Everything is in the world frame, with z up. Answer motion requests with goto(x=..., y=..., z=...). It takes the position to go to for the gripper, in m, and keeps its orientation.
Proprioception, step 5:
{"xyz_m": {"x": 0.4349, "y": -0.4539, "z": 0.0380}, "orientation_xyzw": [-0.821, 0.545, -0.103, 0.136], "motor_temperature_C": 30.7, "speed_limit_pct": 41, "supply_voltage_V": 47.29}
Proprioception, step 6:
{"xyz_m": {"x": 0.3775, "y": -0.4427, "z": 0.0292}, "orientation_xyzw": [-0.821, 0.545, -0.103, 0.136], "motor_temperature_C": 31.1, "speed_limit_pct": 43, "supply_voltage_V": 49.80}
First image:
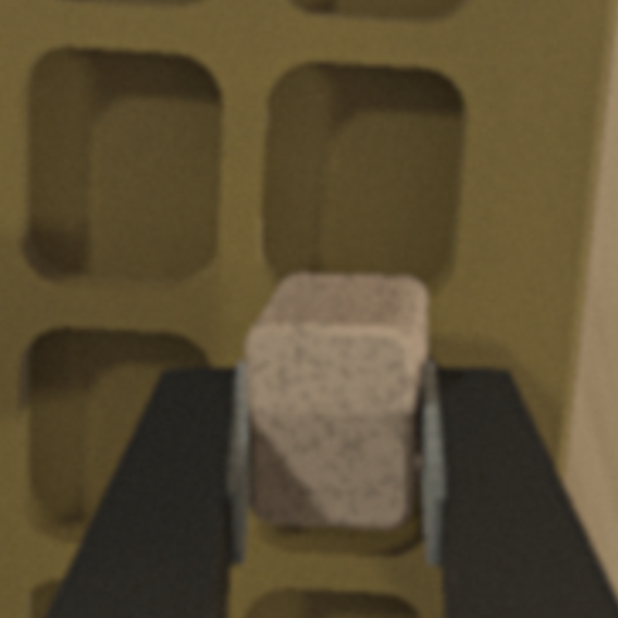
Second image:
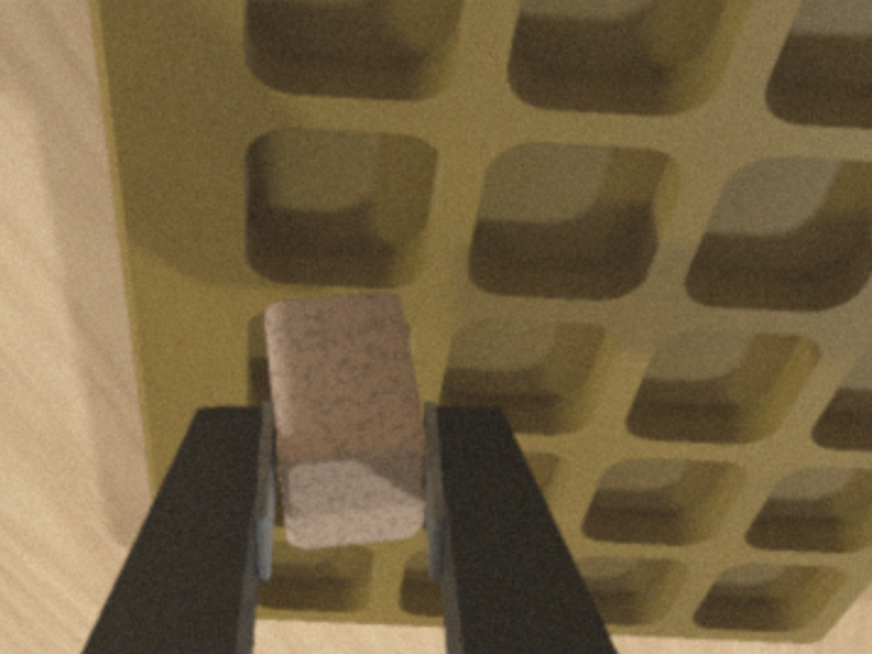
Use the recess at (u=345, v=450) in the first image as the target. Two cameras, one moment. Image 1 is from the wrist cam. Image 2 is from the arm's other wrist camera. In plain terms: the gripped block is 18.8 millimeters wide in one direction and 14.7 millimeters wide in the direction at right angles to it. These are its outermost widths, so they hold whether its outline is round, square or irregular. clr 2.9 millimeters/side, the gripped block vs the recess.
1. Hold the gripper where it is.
goto(x=0.3775, y=-0.4427, z=0.0292)
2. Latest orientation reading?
[-0.821, 0.545, -0.103, 0.136]
